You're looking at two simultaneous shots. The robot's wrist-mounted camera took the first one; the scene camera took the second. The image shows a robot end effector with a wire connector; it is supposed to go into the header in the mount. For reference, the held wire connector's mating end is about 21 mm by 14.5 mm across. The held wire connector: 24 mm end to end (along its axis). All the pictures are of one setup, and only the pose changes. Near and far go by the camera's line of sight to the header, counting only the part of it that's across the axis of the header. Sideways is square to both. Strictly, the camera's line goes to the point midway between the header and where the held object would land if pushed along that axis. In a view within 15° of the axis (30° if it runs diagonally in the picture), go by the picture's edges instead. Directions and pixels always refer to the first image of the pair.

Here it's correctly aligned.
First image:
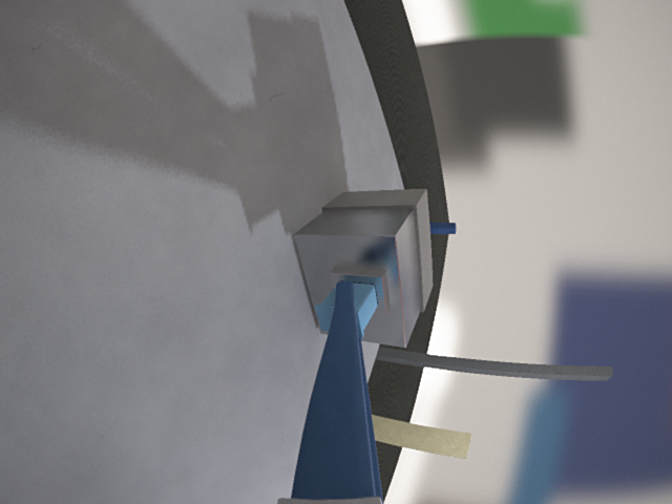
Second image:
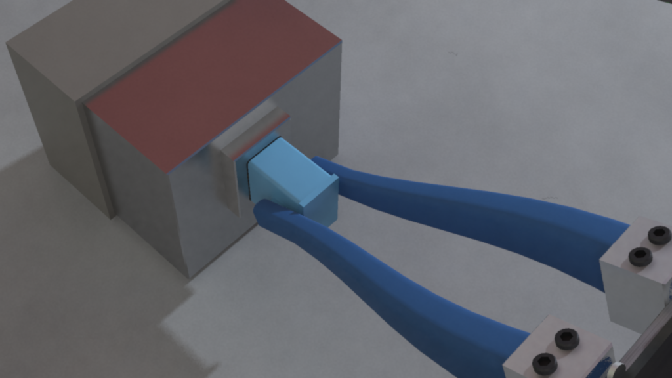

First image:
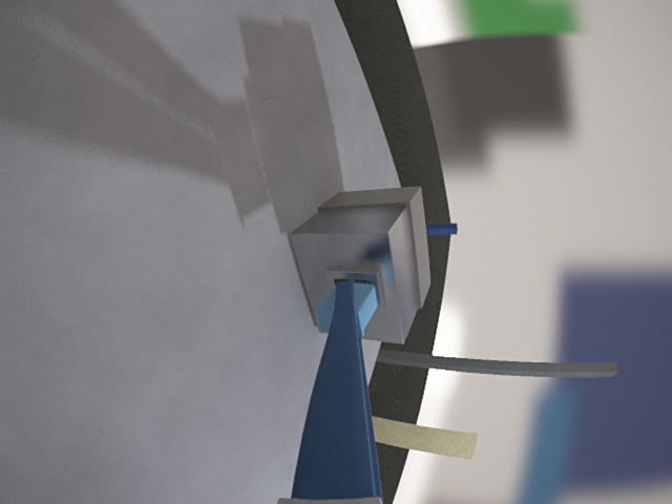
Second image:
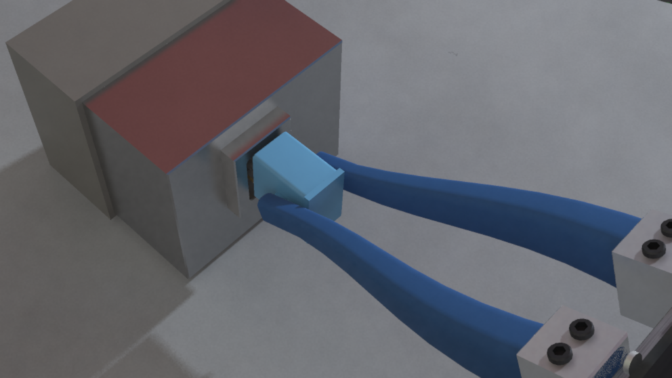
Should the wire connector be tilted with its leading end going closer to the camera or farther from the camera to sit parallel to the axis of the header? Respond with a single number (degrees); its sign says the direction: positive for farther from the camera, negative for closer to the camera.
0
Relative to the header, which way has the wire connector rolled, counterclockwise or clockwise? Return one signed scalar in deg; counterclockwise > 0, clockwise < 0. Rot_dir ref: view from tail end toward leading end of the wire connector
-2
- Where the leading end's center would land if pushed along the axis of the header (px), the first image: [358, 293]
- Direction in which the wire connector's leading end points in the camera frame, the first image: [0.43, -0.45, 0.78]
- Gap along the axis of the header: 0.11 cm

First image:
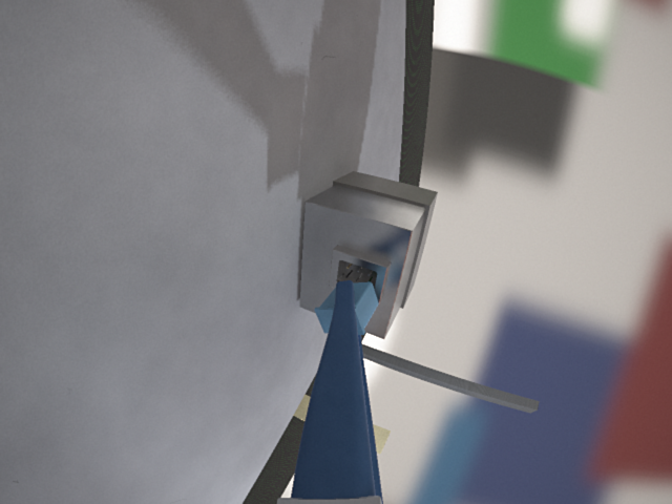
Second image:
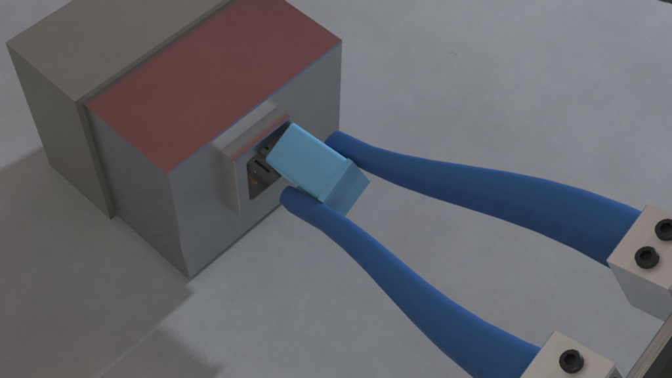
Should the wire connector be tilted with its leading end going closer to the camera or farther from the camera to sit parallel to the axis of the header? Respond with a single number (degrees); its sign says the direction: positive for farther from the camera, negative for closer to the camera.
+3
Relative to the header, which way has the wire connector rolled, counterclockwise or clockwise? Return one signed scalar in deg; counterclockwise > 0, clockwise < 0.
+25
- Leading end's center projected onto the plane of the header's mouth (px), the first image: [359, 292]
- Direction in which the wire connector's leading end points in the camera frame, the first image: [0.43, -0.45, 0.78]
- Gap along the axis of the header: 0.17 cm

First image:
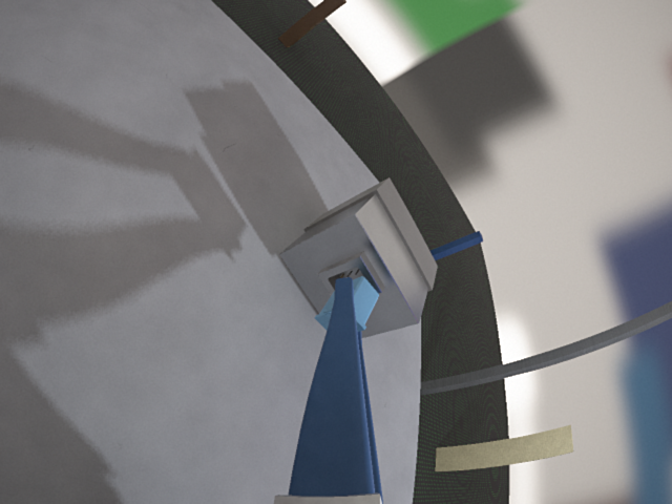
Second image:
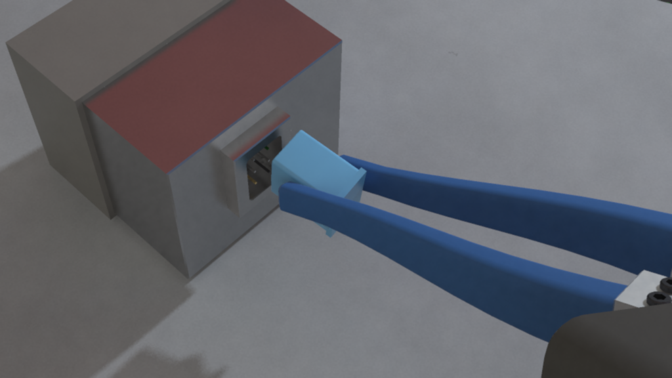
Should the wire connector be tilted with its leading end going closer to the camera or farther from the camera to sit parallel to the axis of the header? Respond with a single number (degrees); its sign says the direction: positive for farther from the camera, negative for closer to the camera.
+10
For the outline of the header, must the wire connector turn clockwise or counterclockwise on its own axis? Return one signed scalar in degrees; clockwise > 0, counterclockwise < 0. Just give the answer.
+5
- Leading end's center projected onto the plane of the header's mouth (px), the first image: [360, 285]
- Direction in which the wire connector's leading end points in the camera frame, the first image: [0.42, -0.57, 0.70]
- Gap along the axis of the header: 0.56 cm

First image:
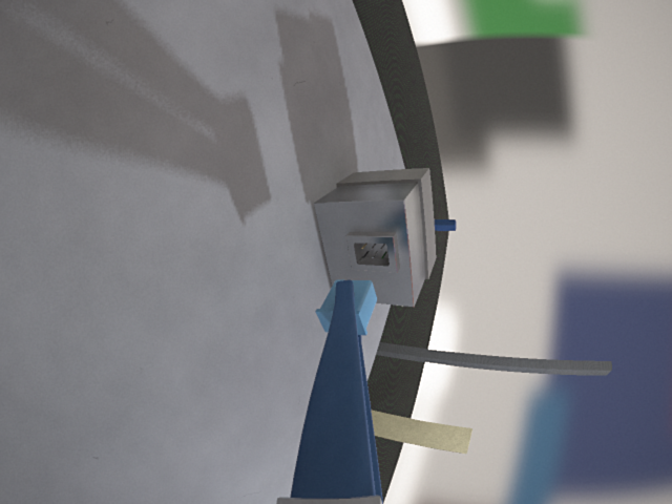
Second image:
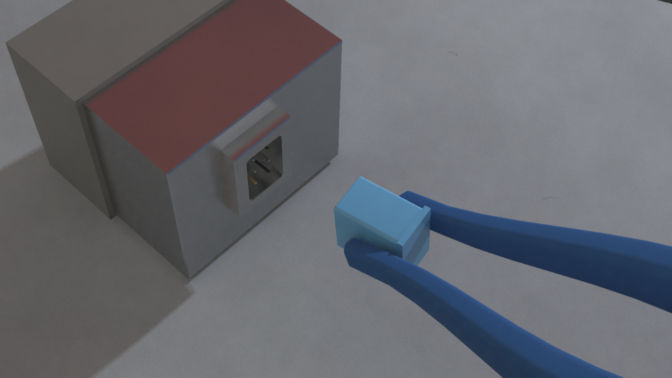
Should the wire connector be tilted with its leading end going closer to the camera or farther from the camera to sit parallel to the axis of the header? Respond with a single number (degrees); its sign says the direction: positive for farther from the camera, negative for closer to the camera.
+5
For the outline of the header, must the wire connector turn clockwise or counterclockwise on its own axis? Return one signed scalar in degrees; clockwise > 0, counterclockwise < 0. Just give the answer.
+3
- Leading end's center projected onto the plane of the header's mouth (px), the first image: [375, 262]
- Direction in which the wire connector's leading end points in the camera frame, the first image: [0.35, -0.58, 0.73]
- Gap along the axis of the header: 3.03 cm
